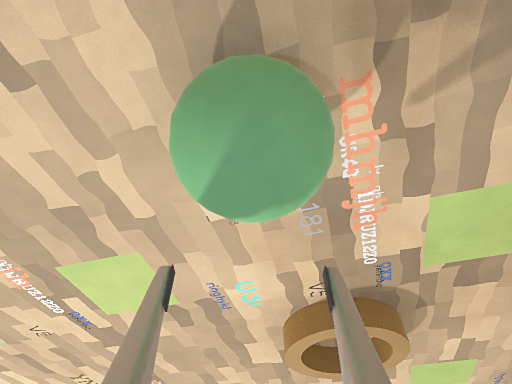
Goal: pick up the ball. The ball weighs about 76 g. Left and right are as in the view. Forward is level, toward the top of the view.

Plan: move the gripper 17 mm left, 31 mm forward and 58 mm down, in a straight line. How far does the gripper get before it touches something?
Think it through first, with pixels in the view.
Path of the gripper's tip: [249, 269] to [213, 130]
Height above the table: 59 mm to 2 mm
After 38 mm, a finger hits the ball at [297, 190].
Answer: About 38 mm

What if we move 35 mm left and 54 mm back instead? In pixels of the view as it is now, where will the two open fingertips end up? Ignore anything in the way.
[123, 331] and [241, 332]

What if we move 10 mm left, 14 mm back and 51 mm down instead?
[177, 206] and [288, 208]

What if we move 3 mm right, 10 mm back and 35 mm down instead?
[197, 222] and [316, 223]

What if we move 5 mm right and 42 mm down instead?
[198, 198] and [319, 200]
